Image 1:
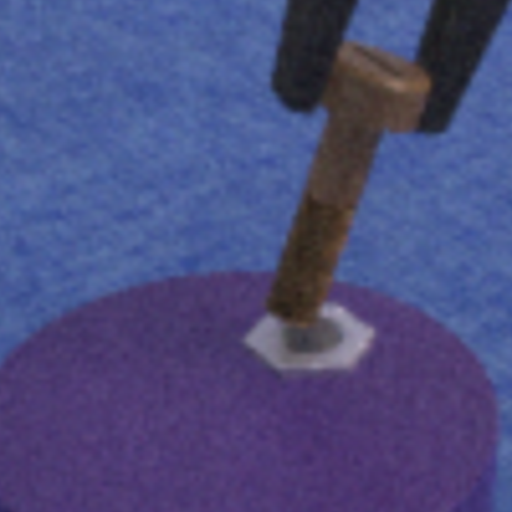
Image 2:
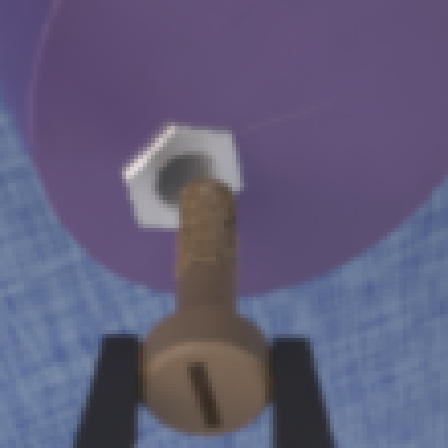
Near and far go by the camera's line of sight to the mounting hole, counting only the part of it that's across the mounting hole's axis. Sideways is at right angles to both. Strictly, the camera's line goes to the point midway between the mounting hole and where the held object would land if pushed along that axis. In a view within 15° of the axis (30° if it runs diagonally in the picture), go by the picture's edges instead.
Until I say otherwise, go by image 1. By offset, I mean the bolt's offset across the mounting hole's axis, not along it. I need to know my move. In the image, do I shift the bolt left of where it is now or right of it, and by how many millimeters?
Right of it, 3.1 mm
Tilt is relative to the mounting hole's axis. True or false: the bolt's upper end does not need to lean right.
true
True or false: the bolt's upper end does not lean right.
false
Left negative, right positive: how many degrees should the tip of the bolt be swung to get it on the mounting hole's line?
18.4°
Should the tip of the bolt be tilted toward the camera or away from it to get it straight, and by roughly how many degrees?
Away from the camera, 7.8°
